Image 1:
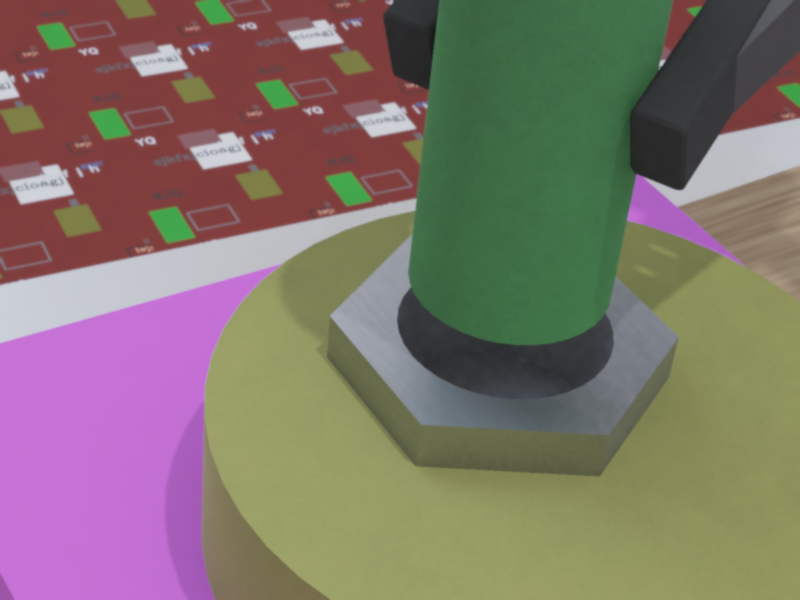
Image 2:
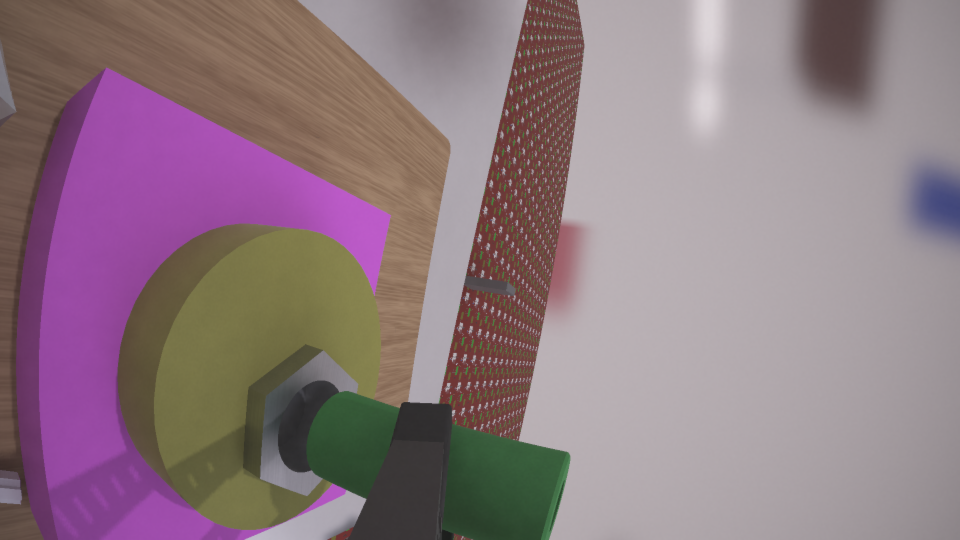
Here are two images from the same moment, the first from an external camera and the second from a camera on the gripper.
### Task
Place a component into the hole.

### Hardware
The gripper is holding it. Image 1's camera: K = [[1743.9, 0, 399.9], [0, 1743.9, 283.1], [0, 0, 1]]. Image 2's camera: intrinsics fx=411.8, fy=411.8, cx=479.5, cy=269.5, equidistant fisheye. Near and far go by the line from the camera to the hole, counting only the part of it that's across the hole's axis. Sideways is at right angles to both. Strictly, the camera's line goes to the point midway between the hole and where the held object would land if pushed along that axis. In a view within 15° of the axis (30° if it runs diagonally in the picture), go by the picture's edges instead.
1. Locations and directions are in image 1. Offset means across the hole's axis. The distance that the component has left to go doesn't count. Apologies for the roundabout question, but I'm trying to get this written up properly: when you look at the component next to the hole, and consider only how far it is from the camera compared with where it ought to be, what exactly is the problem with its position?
It's too close to the camera

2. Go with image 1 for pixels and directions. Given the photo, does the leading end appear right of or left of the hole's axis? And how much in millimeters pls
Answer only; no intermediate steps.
0.5 mm left

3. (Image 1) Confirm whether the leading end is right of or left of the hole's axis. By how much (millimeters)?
0.5 mm left
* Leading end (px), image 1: [509, 279]
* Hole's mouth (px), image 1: [505, 326]
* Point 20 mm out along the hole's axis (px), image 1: [521, 228]
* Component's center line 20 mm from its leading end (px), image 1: [526, 176]
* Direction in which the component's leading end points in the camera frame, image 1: [-0.09, 0.79, 0.61]
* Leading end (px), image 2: [337, 435]
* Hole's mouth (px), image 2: [313, 427]
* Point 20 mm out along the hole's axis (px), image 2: [357, 446]
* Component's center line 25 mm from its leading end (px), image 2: [398, 459]
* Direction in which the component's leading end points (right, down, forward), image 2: [-0.93, -0.13, 0.34]
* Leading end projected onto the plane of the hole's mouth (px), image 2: [315, 425]
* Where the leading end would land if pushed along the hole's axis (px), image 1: [501, 330]

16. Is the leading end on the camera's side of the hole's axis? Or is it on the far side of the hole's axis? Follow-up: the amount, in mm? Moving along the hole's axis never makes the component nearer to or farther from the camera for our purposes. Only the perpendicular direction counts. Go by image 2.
0.8 mm to the far side
